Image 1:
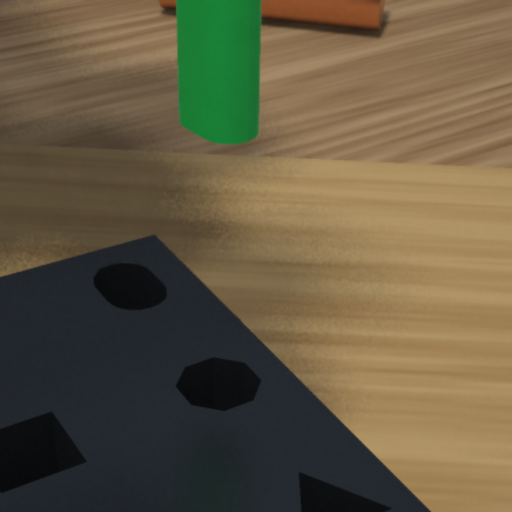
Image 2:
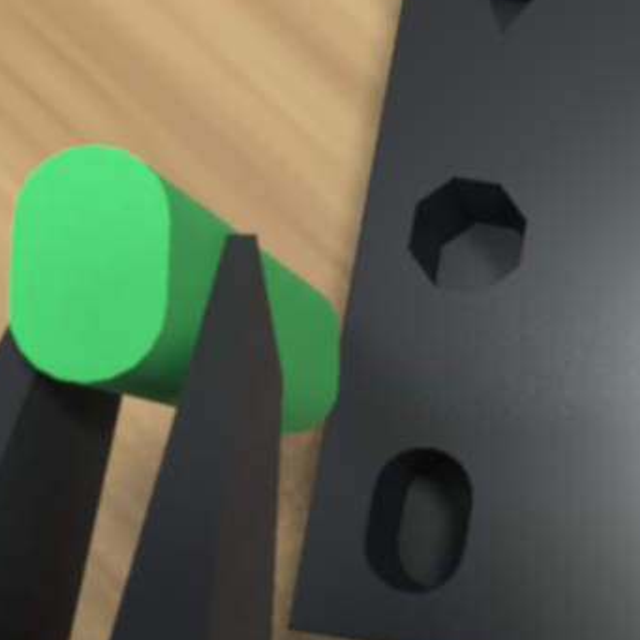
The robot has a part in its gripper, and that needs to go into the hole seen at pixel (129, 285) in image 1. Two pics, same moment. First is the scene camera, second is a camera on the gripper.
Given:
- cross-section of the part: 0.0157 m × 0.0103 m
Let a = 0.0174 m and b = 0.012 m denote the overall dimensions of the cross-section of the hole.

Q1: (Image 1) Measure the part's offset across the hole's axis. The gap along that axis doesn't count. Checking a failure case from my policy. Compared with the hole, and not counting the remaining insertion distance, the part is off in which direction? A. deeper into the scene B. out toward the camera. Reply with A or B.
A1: B

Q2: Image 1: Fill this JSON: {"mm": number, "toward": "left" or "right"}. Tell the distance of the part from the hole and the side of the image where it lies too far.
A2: {"mm": 16.9, "toward": "right"}

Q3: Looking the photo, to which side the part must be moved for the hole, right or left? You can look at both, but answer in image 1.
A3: Left

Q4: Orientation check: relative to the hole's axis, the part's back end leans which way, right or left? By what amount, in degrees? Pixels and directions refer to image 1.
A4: 0°

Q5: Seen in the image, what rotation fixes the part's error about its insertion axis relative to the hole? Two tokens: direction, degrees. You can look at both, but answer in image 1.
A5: clockwise 9

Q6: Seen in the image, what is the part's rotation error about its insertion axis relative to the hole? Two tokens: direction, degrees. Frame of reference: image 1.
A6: anticlockwise 9
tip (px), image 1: (218, 125)
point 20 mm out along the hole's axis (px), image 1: (125, 194)
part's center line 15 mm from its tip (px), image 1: (218, 40)
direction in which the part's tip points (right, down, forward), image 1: [-0.03, 0.81, 0.59]
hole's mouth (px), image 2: (418, 520)
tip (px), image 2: (288, 358)
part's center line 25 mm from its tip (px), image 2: (237, 333)
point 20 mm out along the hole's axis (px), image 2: (398, 516)
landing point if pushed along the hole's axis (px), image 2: (342, 390)
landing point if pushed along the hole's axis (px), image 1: (217, 304)

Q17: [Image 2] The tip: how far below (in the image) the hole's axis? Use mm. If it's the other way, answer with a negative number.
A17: -15.7

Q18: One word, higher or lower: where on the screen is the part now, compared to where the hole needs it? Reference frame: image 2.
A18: higher
